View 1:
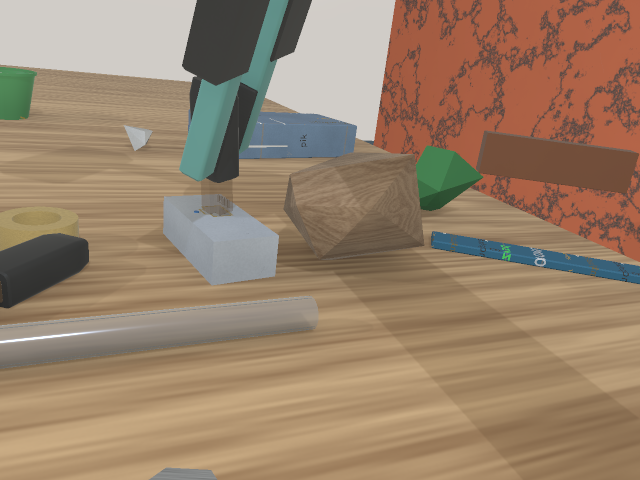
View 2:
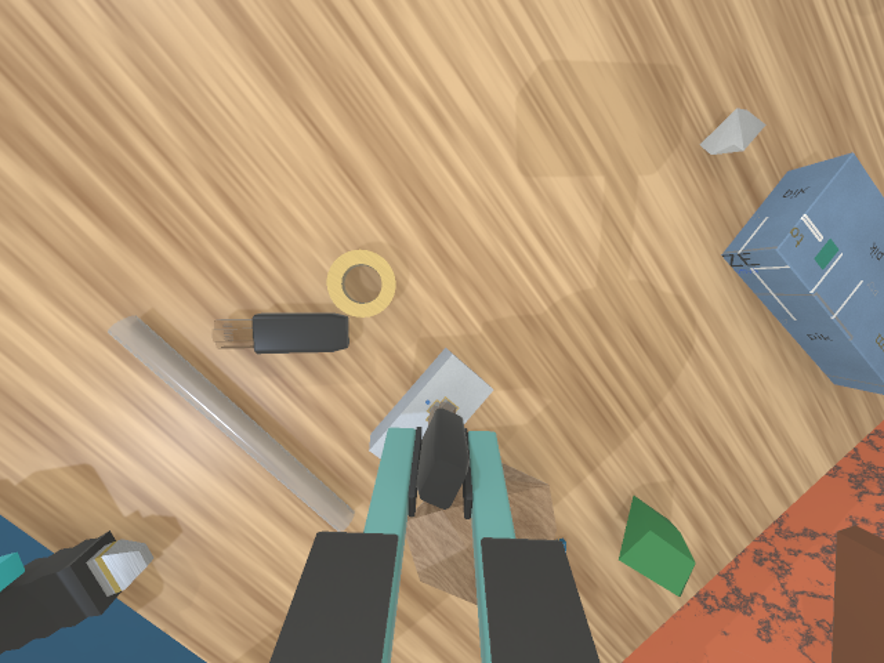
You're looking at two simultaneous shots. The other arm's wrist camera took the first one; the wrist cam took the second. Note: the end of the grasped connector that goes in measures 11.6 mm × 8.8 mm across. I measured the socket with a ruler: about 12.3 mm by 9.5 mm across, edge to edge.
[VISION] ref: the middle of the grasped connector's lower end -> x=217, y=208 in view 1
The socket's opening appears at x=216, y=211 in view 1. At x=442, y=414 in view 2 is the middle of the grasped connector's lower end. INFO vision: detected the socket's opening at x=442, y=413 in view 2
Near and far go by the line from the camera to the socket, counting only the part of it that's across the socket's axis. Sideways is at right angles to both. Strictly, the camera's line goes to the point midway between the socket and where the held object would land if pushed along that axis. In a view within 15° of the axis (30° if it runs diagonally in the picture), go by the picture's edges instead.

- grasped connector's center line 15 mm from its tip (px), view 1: x=216, y=174
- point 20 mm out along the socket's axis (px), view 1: x=219, y=162
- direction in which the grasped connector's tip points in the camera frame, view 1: [-0.07, 0.86, 0.50]
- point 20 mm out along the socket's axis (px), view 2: x=451, y=433
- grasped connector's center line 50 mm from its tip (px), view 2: x=442, y=482
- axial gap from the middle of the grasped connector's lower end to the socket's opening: 0.001 m
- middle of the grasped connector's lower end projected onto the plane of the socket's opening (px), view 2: x=442, y=414
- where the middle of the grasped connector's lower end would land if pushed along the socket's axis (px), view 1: x=217, y=211

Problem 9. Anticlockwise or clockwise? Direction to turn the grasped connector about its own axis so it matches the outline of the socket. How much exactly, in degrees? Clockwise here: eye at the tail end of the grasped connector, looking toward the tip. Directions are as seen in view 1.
clockwise, 16°

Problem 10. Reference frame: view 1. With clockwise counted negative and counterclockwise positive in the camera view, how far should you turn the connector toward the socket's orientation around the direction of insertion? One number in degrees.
-16°

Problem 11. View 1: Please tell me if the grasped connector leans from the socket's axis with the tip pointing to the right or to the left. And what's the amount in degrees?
right, 4°

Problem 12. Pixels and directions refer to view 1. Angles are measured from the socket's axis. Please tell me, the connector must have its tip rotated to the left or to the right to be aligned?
To the left.

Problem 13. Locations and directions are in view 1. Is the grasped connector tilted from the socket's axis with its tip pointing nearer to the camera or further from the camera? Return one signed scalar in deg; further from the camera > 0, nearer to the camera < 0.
9

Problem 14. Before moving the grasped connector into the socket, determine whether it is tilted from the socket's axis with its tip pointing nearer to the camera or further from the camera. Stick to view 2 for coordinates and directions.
further

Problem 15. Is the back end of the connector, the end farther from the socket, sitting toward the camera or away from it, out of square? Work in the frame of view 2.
Toward the camera
